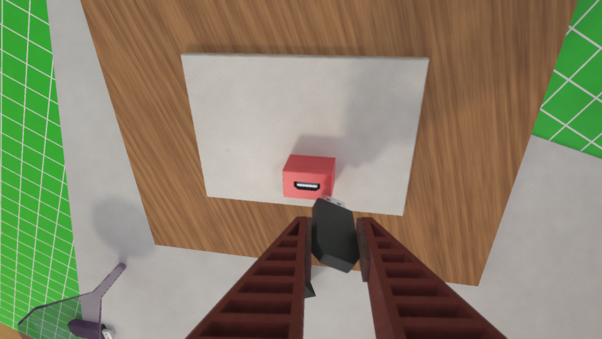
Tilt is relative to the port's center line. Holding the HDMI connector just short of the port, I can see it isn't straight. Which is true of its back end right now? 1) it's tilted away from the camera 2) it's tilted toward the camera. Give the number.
2

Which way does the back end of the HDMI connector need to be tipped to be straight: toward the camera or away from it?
The back end needs to be tipped away from the camera.

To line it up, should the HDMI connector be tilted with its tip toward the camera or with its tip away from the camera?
Tilt it 6° with its tip toward the camera.

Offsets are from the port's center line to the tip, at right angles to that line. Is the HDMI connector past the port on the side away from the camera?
Yes

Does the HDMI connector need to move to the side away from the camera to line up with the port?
No

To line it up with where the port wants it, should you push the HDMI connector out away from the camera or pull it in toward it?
Pull in

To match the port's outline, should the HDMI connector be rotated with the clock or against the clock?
against

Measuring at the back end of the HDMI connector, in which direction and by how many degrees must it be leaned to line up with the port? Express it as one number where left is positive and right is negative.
+8°

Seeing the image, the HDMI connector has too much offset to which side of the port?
The right

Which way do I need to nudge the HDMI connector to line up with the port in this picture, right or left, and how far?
Left, 15 mm
